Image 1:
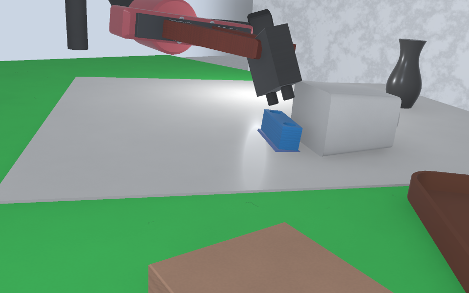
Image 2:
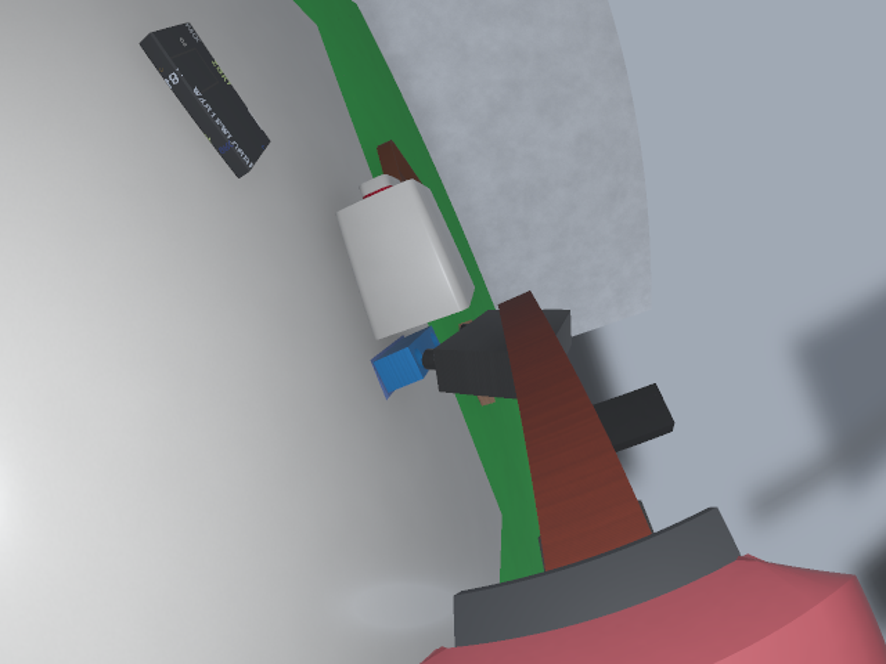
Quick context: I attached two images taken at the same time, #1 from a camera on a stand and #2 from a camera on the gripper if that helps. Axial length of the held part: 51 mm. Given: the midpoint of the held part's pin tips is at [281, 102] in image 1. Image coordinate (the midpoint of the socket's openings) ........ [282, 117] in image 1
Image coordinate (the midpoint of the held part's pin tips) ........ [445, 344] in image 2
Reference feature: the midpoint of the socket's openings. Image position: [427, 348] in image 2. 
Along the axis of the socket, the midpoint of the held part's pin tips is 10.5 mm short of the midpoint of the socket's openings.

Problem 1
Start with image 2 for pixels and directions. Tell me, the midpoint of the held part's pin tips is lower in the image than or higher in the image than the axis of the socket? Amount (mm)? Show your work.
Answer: Leading end at [445, 344], socket at [427, 348]
Gap along the axis ≈ 10.5 mm
Pushed straight in, it lands at [425, 353]
Its miss has a component of 3.5 px down in the image
Scale that way ≈ 2.16 px/mm
Offset = 3.5 / 2.16 = 1.6 mm
So: lower, 1.6 mm
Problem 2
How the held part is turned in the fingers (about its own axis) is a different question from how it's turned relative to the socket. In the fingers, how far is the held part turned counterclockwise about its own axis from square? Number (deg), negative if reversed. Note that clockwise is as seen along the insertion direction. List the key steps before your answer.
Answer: Across its leading end, its midline runs from [444, 335] to [447, 353]
Square in the fingers, that would run from [443, 337] to [448, 351]
So it's rolled about 22° clockwise
So: -22
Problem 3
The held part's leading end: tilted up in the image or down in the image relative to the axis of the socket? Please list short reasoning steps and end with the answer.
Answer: Leading end at [445, 344]
20 mm back along its center line: [487, 346]
If it were straight, that would be at [487, 327]
The difference has a component of 17.6 px down in the image
At about 2.33 px/mm, that's 17.6 / 2.33 = 7.6 mm
Its tail end leans asin(7.6 / 20) = 22° that way, so its leading end points up in the image
So: up
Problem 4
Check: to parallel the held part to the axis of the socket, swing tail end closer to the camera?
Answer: no
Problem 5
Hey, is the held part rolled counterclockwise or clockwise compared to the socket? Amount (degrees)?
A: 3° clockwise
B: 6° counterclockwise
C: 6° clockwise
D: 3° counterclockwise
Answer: D
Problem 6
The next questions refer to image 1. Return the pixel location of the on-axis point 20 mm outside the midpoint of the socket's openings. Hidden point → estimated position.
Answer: [287, 91]
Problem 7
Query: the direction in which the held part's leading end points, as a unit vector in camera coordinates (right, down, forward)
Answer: [0.25, 0.97, 0.04]
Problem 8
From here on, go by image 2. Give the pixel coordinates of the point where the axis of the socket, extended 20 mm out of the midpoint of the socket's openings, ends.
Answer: [466, 332]
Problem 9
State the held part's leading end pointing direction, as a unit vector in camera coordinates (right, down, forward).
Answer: [-0.88, -0.02, 0.47]
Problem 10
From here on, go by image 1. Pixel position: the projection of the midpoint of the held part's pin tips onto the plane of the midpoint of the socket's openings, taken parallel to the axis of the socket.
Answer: [278, 115]
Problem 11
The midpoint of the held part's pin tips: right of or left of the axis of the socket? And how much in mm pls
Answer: left, 3.0 mm
